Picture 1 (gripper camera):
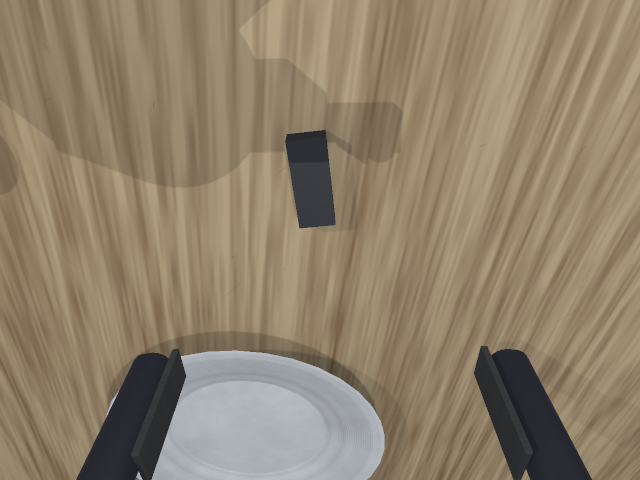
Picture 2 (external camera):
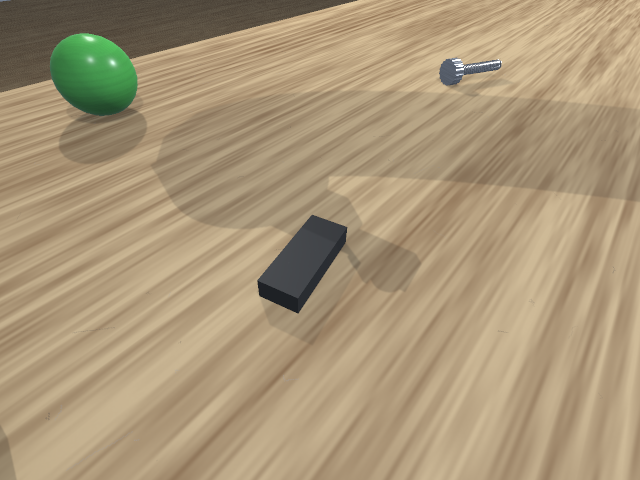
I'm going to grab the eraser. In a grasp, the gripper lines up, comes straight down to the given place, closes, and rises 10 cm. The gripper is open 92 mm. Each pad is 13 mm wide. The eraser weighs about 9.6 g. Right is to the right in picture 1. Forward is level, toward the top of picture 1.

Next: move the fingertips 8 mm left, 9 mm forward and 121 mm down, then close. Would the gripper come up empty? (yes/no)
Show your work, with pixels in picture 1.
Open fingertips: (227, 177) and (397, 174)
Their height above the table: 6 mm
Way in: clear.
The fingers overlap it by 5 mm from their tips.
Width at the pads: 21 mm
Once gripped, the pads press on it head-on.
Weight: about 9.6 g
Center of mass: (311, 181), 3 mm horizontally from the middle of where it's gripped
The pads can hold that.
Answer: no

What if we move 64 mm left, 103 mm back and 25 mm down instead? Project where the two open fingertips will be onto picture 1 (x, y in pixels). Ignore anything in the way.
(103, 465) and (289, 464)

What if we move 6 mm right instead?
(203, 362) and (497, 359)

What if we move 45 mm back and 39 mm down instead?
(224, 363) and (430, 361)

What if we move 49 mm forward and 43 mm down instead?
(193, 162) and (467, 157)
